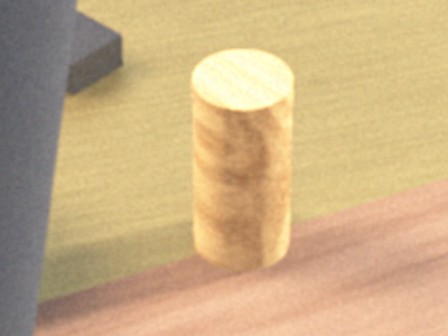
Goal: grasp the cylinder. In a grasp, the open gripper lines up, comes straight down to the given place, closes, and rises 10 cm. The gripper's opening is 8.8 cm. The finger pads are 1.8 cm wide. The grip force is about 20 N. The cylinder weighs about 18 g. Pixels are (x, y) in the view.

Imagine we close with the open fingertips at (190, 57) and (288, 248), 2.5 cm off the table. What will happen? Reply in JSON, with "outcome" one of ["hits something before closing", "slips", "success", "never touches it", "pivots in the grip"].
{"outcome": "success"}
